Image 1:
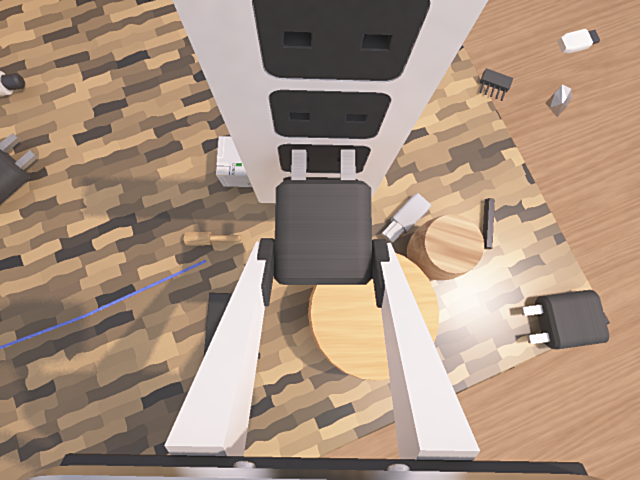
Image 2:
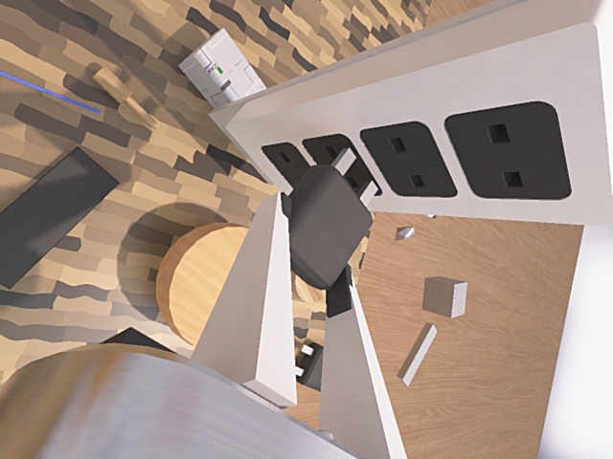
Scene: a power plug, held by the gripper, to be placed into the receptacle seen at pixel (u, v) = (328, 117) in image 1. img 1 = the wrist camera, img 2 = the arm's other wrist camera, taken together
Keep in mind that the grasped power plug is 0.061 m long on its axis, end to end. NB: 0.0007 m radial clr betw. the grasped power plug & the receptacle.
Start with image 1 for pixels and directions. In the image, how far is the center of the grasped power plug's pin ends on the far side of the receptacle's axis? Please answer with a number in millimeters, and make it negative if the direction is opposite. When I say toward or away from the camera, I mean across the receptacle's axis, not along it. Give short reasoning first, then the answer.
Image 1: leading end at (323, 150), receptacle at (328, 117)
Image 2: leading end at (361, 168), receptacle at (407, 164)
Let g be the gap along the axis, d the offset away from image 1's camera, and s the offset to the right in image 1
s ≈ -1.8 mm
In image 1 it looks 14.0 mm out along the axis: 0.87 g + 0.49 d = 14.0
In image 2 it looks -18.1 mm across the axis (right is positive): -0.67 d + 0.74 s = -18.1
Solving: g = 2.0 mm, d = 25.0 mm
=> 25.0
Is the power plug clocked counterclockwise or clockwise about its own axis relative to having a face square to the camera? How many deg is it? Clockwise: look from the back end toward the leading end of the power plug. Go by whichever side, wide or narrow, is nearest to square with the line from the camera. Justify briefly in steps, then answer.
Across its leading end, its midline runs from (292, 150) to (354, 150)
Square to the camera, that would run from (292, 150) to (354, 150)
So it's rolled about 0°
=> 0°
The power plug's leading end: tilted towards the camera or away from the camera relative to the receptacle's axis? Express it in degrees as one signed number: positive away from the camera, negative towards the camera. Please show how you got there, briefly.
If it were straight, the power plug would be seen about 65° from end-on
It's seen about 68° from end-on
Its back end leans 68 - 65 = 3° away from the camera, so its leading end points towards the camera
=> -3
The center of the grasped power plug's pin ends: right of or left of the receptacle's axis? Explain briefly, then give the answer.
Leading end at (323, 150), receptacle at (328, 117)
Gap along the axis ≈ 2.0 mm
Pushed straight in, it lands at (323, 146)
Its miss has a component of 4.4 px left
Scale that way ≈ 2.38 px/mm
Offset = 4.4 / 2.38 = 1.8 mm
=> left
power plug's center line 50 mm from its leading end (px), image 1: (323, 260)
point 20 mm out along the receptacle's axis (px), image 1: (327, 166)
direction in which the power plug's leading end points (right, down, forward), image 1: [0.00, -0.99, 0.12]
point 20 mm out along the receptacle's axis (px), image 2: (387, 197)
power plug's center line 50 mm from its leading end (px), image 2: (305, 247)
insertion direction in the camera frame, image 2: [0.53, -0.78, 0.34]
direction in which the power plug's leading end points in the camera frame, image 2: [0.56, -0.78, 0.30]
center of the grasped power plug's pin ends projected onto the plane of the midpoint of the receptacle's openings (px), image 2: (363, 165)
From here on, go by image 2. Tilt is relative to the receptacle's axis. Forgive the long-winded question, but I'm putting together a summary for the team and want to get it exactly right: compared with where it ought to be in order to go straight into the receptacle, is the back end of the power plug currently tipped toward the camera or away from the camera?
Away
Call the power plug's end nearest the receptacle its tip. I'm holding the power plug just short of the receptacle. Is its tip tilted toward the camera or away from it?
Toward the camera.
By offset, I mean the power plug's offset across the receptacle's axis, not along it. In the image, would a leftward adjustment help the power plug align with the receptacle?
No
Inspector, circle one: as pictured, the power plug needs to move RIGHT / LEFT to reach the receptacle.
Right
